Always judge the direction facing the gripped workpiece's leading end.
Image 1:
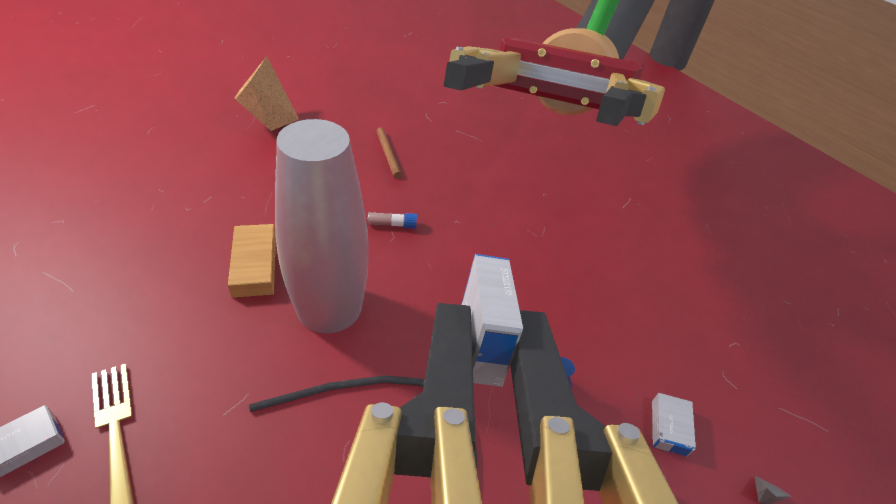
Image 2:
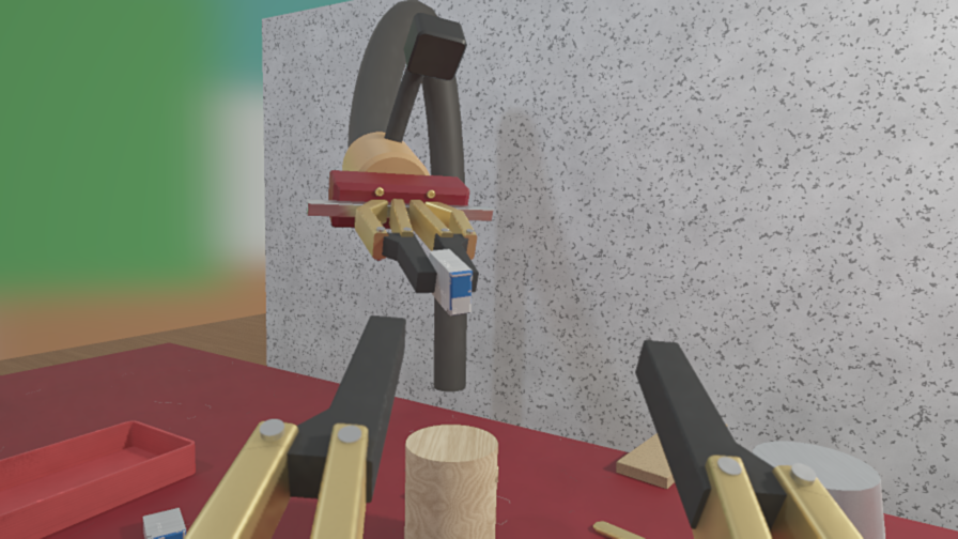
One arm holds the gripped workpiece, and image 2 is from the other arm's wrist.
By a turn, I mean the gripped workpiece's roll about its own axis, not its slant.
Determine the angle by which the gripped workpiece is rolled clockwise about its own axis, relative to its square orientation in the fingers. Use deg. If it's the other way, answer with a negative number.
-6
